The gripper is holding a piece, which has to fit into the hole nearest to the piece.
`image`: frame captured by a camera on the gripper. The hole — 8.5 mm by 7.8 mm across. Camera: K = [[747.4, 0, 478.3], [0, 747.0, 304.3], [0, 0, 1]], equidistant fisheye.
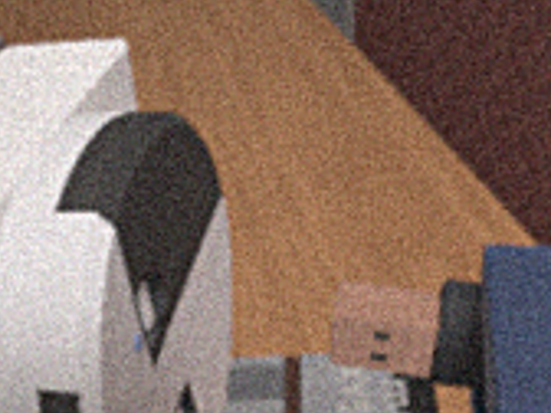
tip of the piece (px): [335, 317]
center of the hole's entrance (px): [152, 304]
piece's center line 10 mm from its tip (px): [419, 329]
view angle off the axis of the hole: 70°
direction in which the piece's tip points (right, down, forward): [-0.98, -0.13, -0.12]
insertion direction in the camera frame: [-1.00, -0.04, -0.08]
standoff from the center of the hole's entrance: 23.1 mm
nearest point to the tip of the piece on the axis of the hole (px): [335, 311]
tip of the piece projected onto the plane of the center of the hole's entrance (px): [150, 310]
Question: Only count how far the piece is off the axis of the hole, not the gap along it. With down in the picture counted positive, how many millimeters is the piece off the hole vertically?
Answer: 0.7 mm
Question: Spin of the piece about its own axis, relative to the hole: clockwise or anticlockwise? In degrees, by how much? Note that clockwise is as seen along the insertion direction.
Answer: 2° anticlockwise
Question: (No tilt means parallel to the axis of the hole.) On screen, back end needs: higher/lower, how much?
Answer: Higher, 5°
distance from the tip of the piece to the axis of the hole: 1.0 mm
